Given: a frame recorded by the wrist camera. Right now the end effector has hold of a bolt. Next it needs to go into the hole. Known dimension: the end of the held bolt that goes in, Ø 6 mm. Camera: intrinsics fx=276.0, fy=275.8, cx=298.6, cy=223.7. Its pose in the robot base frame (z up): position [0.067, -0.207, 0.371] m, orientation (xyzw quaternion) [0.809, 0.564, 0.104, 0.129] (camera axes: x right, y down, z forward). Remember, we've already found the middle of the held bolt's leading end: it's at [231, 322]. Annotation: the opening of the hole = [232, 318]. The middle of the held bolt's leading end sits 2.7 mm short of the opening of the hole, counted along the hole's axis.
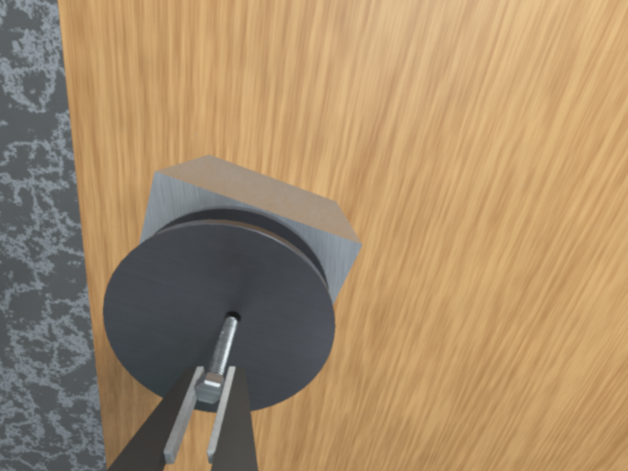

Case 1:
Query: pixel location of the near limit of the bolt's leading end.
[232, 317]

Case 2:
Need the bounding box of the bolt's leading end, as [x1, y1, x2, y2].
[225, 317, 237, 327]

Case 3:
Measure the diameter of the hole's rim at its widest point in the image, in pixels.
16 px

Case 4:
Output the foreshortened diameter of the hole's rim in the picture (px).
13 px

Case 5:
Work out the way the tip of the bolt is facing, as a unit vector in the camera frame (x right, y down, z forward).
[-0.02, -0.33, 0.94]

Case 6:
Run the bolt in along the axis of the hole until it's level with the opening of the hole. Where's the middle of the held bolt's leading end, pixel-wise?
[232, 318]

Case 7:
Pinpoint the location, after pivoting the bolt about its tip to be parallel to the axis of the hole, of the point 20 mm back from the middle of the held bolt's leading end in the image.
[220, 355]

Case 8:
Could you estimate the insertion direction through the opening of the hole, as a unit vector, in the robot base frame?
[0.00, 0.00, -1.00]

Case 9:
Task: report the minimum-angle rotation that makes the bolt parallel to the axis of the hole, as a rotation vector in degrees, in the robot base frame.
[0, 0, 0]

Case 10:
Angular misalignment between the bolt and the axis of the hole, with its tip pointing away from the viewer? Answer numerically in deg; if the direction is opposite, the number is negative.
0
